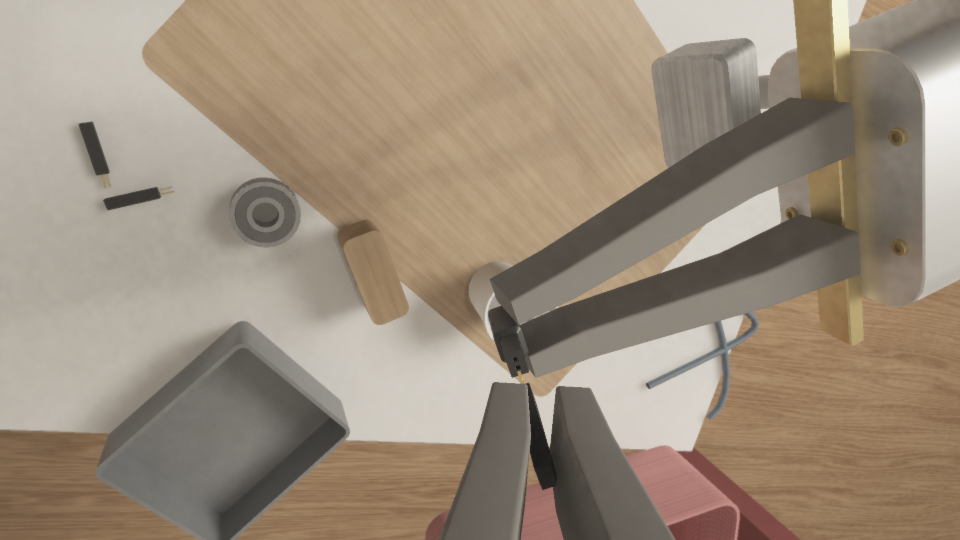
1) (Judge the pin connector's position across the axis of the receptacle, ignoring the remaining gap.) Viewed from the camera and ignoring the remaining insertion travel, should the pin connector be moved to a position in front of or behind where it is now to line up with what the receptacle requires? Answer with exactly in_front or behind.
behind

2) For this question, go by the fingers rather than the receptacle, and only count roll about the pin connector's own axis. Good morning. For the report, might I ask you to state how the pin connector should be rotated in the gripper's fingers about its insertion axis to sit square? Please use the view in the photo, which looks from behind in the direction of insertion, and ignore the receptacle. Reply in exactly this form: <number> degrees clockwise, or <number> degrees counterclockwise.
21 degrees clockwise

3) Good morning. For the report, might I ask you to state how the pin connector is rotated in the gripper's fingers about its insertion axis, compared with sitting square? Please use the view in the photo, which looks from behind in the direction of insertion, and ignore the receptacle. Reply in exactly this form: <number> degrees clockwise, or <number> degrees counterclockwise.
21 degrees counterclockwise

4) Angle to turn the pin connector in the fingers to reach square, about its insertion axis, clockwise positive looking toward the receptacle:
+21°
